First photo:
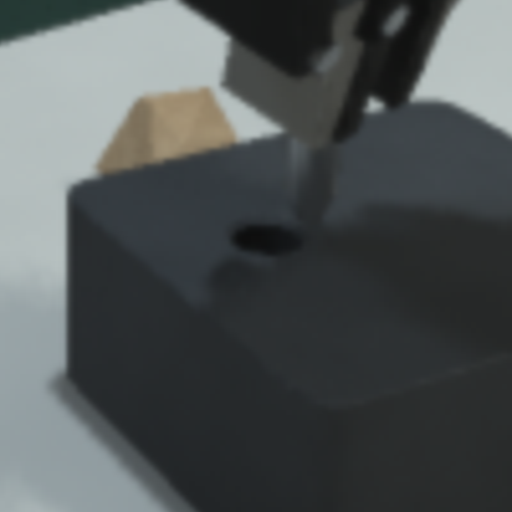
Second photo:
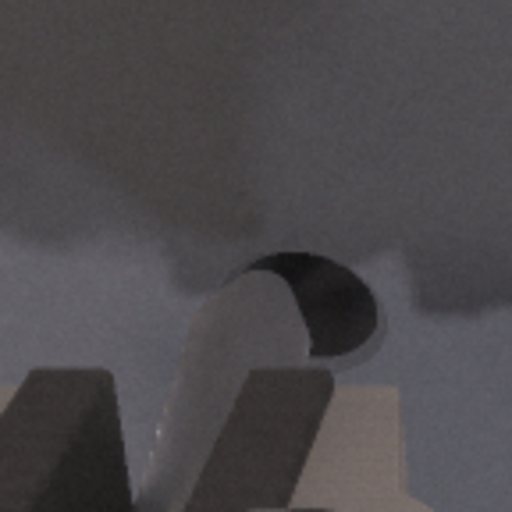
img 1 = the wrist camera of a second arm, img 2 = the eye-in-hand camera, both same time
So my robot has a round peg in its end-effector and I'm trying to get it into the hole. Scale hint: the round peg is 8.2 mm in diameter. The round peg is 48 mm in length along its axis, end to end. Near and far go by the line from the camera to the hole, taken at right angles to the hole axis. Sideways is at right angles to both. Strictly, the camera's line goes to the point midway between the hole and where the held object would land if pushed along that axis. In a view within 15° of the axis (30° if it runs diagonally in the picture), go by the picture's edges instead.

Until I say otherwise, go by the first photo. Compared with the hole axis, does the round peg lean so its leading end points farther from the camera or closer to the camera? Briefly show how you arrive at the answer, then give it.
If it were straight, the round peg would be seen about 63° from end-on
It's seen about 59° from end-on
Its tail end leans 63 - 59 = 4° closer to the camera, so its leading end points farther from the camera
Final answer: farther
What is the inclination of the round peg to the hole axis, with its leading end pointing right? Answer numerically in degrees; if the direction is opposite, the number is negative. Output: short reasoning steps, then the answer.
Leading end at (308, 216)
10 mm back along its center line: (312, 158)
If it were straight, that would be at (310, 156)
The difference has a component of 1.2 px right
At about 6.87 px/mm, that's 1.2 / 6.87 = 0.2 mm
Its tail end leans asin(0.2 / 10) = 1° that way, so its leading end points left
Final answer: -1
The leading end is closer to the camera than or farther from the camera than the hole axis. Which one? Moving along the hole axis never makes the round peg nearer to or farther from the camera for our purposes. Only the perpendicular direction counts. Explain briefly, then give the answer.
The first photo: leading end at (308, 216), hole at (266, 235)
The second photo: leading end at (263, 292), hole at (304, 314)
Let g be the gap along the axis, d the offset away from the first photo's camera, and s the offset to the right in the first photo
s ≈ 6.1 mm
In the first photo it looks 3.2 mm out along the axis: 0.88 g + 0.47 d - 0.01 s = 3.2
In the second photo it looks -3.1 mm across the axis (right is positive): -0.58 d - 0.82 s = -3.1
Solving: g = 5.5 mm, d = -3.3 mm
Final answer: closer
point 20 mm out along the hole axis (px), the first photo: (270, 115)
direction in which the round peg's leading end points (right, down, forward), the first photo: [0.01, 0.92, 0.39]
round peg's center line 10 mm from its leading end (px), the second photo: (237, 385)
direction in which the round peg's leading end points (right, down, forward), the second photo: [0.00, -0.66, 0.75]
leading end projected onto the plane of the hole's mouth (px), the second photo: (278, 243)
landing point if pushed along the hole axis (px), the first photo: (306, 248)
